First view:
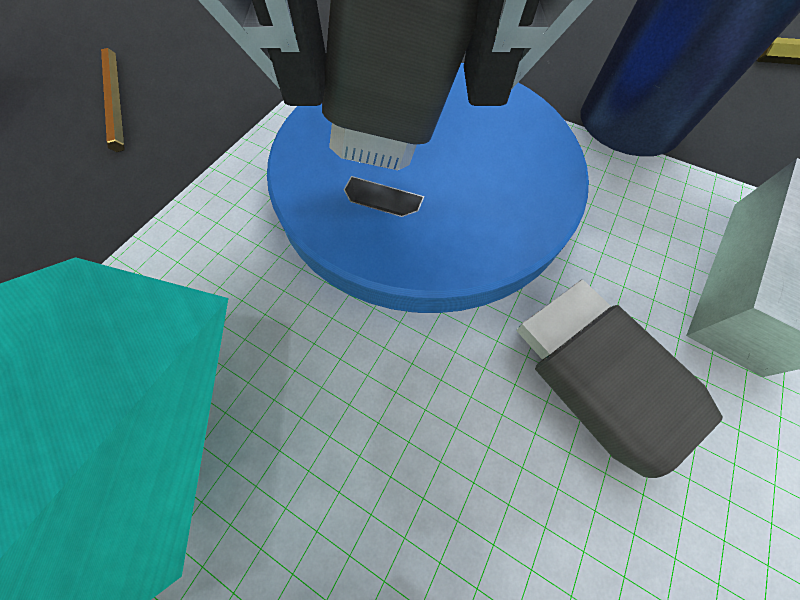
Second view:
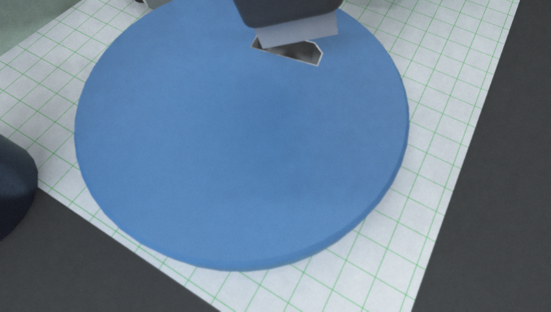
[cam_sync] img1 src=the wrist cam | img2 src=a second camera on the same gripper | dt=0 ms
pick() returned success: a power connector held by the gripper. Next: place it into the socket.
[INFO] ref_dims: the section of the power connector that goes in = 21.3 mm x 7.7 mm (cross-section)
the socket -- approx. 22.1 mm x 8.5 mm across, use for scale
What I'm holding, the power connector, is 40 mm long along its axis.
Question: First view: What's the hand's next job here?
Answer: Tilt the power connector's rear end 15 degrees to the left and 3 degrees nearer to the camera, pivoting on its tip. Turn it 20 degrees clockwise, as seen from its rear end. Move the power connector 2.3 mm to the right and 5.0 mm nearer to the camera. Then slide it straight in.
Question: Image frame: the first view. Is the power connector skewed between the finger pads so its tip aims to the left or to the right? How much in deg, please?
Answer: 15 degrees left
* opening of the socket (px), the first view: [381, 197]
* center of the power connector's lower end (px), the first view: [370, 155]
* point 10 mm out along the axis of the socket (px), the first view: [380, 170]
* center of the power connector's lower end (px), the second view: [298, 31]
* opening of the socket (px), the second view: [288, 46]
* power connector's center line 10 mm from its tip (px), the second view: [291, 3]
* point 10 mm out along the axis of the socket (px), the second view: [289, 21]
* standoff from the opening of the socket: 10.6 mm
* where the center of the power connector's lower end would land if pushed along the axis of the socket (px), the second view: [296, 58]
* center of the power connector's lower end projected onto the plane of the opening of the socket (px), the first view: [372, 184]
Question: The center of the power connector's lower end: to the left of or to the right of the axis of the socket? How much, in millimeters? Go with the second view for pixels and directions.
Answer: 3.0 mm right
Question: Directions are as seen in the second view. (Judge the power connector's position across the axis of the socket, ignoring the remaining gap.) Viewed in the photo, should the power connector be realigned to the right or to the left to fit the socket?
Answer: Left
